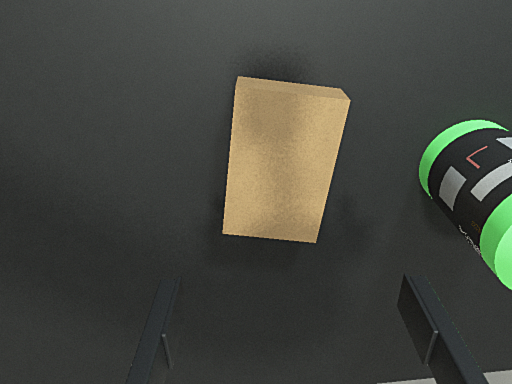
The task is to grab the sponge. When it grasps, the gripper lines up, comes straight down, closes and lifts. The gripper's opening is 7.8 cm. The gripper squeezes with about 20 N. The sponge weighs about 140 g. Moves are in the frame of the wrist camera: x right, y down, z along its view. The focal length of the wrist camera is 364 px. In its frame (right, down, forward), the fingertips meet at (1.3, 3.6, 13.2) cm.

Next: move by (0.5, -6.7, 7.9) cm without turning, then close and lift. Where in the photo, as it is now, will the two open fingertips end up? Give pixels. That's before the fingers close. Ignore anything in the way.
(219, 139) and (354, 137)

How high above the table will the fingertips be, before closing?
3.1 cm

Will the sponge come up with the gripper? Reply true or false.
false
